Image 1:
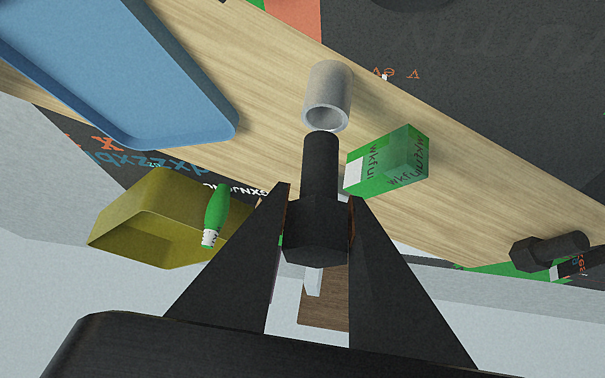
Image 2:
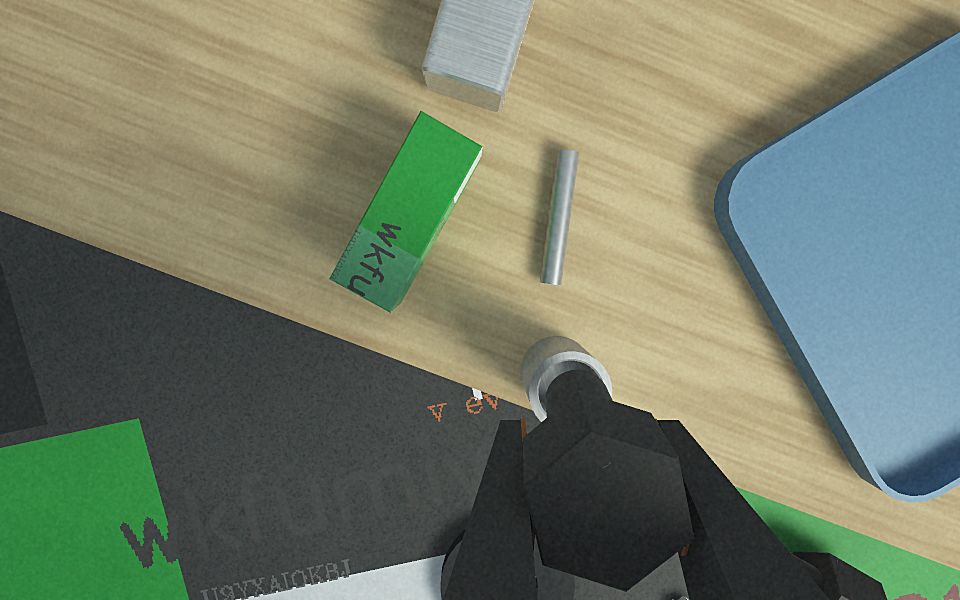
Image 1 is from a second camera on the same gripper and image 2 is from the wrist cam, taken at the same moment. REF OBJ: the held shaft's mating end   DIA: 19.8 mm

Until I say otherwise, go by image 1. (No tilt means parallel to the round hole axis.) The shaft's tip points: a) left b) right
a

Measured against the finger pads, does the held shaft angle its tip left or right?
left

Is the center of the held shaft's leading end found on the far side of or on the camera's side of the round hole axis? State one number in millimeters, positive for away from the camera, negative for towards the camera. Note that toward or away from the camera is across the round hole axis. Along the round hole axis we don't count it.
1.2

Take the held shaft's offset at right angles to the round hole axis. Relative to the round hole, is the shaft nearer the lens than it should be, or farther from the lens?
Farther

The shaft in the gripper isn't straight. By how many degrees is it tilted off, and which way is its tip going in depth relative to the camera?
3°, tip away from the camera

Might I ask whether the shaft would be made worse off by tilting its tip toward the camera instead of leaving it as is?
No
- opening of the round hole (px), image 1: (324, 119)
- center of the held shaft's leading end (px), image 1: (321, 141)
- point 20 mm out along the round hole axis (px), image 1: (319, 148)
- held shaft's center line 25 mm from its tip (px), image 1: (319, 179)
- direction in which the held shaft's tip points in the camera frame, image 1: [0.07, -0.87, 0.49]
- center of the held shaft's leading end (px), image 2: (577, 400)
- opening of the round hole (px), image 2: (570, 392)
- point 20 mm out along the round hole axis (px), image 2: (582, 409)
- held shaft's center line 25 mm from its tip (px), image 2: (585, 430)
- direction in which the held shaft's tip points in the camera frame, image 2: [0.07, -0.15, 0.99]
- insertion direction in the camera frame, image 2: [-0.02, -0.10, 1.00]
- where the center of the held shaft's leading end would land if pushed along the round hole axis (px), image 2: (569, 389)
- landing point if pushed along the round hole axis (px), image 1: (324, 120)

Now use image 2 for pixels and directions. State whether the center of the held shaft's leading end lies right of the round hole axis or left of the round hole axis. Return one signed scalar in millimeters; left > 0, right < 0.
0.5
